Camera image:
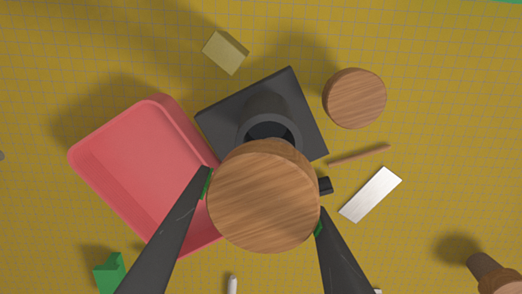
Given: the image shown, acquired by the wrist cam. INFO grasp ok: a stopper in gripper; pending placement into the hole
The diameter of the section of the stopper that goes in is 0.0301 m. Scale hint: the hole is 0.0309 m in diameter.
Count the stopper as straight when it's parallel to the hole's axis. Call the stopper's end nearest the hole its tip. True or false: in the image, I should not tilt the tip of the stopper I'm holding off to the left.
False
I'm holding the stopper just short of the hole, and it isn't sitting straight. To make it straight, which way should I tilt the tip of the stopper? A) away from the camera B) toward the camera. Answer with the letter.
B
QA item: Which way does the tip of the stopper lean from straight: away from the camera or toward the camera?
The tip leans 4° away from the camera.
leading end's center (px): (274, 160)
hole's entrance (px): (268, 146)
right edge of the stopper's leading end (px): (299, 159)
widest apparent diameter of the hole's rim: 53 px
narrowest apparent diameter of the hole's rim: 49 px
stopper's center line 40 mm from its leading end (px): (262, 201)
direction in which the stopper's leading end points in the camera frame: [0.16, -0.33, 0.93]
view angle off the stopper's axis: 23°
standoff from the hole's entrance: 19.1 mm
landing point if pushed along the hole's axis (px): (272, 146)
